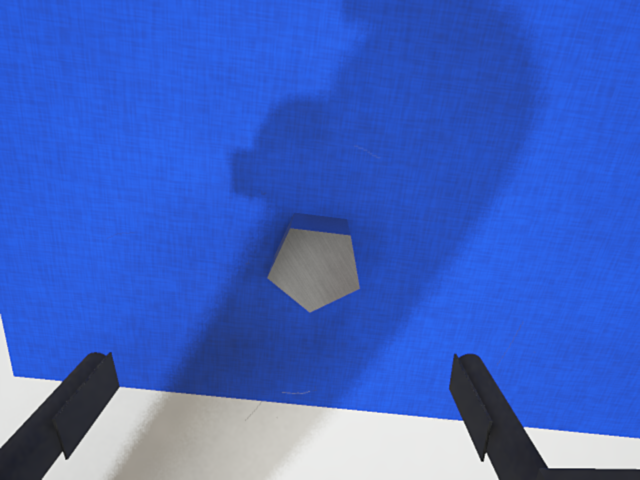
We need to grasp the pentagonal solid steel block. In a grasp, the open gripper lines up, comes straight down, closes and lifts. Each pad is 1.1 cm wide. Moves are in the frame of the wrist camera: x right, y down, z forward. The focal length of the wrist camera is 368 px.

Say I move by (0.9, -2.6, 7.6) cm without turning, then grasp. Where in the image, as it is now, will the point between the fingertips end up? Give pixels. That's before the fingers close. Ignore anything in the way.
(319, 253)

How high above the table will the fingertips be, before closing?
3.4 cm

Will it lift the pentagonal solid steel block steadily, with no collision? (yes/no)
no

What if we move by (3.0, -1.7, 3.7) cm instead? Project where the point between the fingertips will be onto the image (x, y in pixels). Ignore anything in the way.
(378, 285)

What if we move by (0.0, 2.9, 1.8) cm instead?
(288, 444)
